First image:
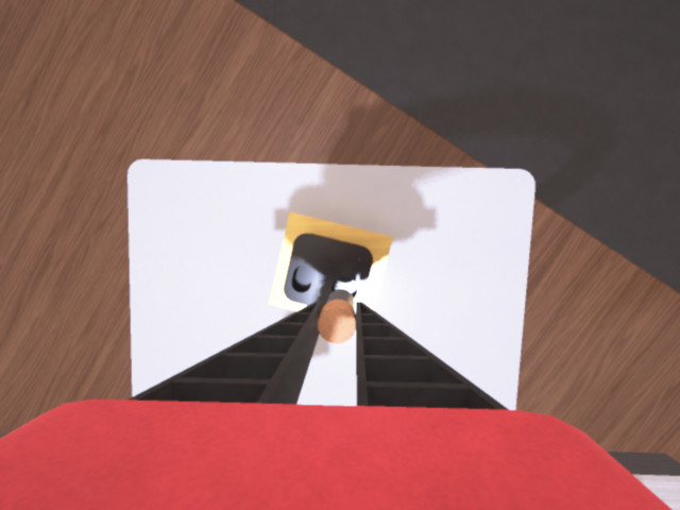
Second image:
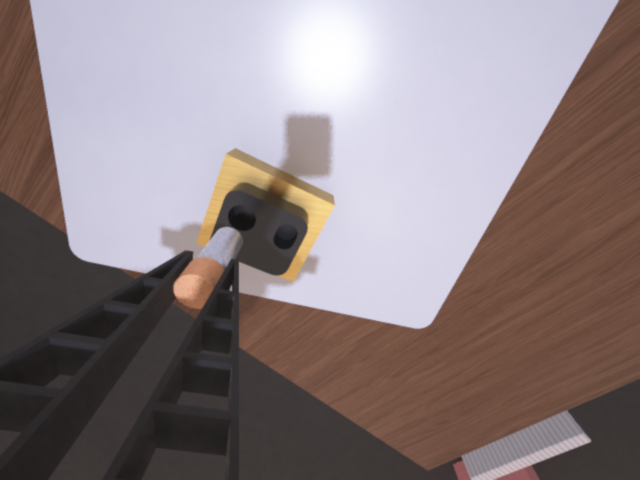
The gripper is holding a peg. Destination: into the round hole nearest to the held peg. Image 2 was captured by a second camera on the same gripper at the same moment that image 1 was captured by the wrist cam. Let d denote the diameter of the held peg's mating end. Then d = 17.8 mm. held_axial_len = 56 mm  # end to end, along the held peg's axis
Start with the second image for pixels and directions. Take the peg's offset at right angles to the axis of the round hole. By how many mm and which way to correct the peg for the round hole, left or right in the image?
1.2 mm left
